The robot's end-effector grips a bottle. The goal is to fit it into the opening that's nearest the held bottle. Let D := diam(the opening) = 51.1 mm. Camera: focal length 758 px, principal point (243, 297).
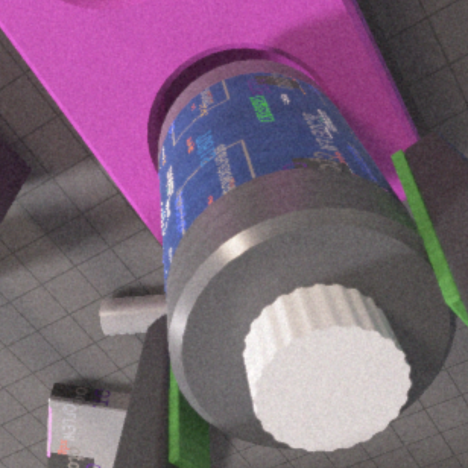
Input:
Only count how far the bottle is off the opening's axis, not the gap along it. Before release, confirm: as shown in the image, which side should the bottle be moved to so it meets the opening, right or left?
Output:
Left

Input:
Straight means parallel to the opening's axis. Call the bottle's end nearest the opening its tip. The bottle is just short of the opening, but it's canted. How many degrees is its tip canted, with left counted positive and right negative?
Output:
+8°

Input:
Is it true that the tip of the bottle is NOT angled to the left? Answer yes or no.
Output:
no

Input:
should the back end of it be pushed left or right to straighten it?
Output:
left

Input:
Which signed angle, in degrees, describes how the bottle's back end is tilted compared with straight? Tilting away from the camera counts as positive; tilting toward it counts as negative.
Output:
-5°

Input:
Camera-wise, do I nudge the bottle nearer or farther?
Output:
farther

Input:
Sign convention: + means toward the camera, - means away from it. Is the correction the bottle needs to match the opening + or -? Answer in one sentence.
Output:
The correction is -.
